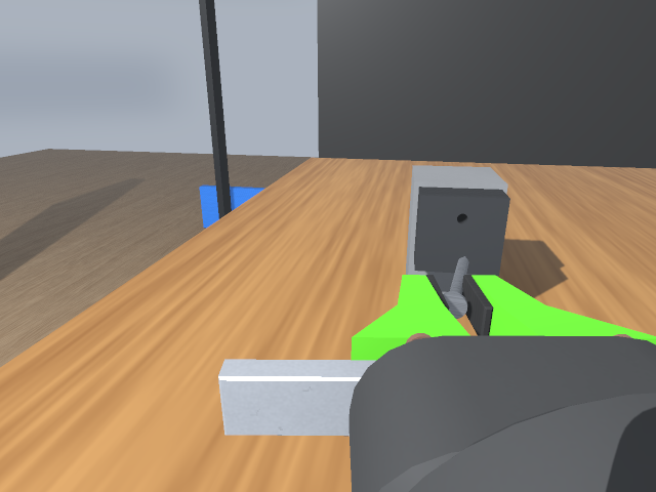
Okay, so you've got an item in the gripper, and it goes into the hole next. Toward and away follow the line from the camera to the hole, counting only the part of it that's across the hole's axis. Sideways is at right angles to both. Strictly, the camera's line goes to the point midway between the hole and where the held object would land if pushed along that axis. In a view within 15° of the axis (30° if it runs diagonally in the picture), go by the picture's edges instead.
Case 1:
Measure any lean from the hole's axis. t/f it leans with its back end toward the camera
true

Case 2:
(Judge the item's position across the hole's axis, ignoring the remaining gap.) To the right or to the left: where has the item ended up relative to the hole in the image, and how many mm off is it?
To the left, 4.1 mm

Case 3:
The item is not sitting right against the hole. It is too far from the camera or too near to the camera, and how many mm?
Too far from the camera, by 1.3 mm.

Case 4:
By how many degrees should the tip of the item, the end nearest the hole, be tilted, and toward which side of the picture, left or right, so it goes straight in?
10° to the left

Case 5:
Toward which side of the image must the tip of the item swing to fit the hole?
Left

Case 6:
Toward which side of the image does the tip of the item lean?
Right
